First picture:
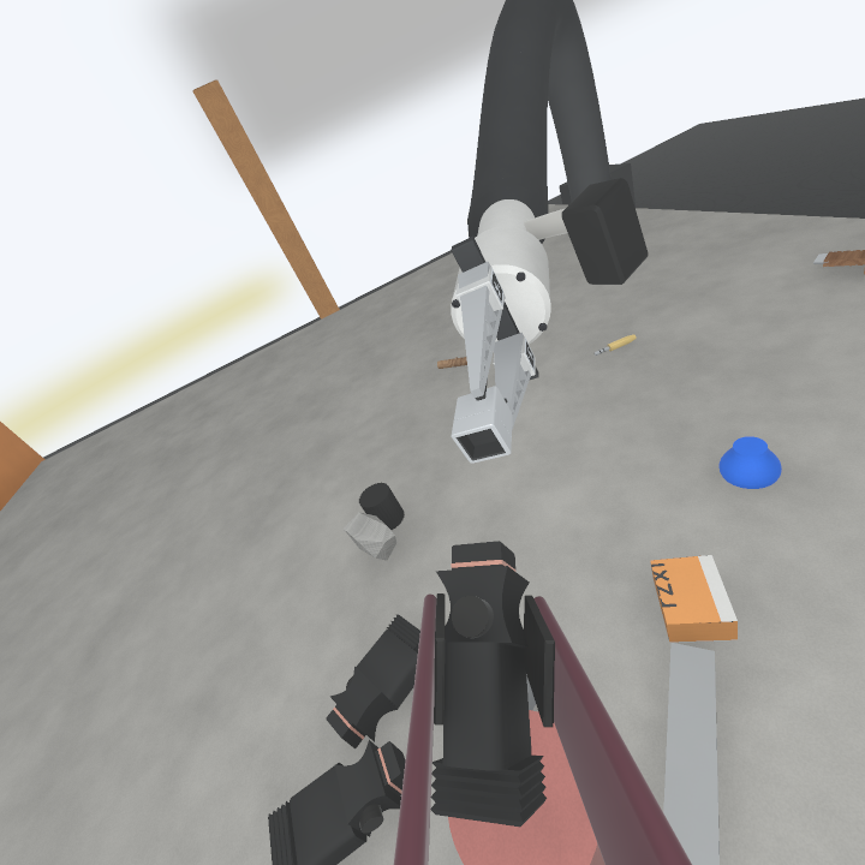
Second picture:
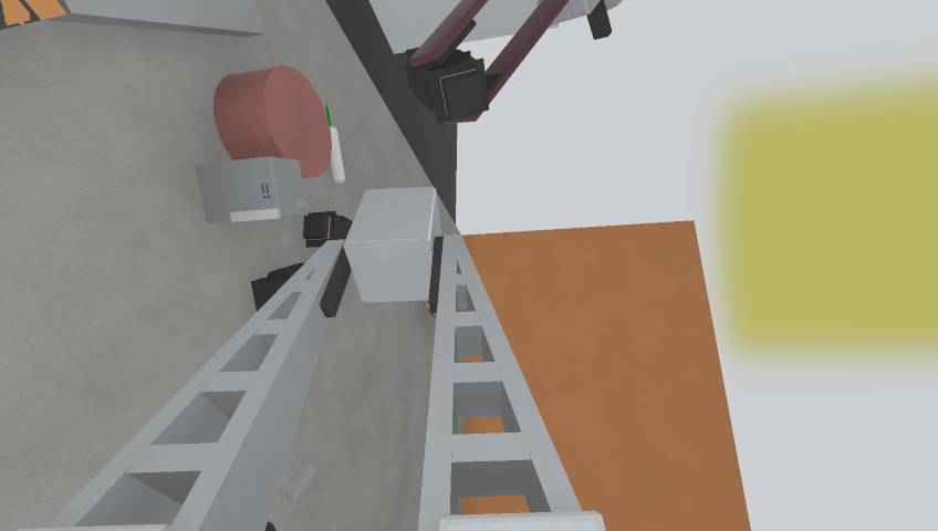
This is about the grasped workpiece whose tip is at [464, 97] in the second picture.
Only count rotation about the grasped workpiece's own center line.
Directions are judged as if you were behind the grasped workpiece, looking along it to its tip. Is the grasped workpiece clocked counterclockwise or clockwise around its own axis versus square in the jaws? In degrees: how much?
Counterclockwise, 23°
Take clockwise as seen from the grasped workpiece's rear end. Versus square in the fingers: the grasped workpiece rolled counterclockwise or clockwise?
Counterclockwise
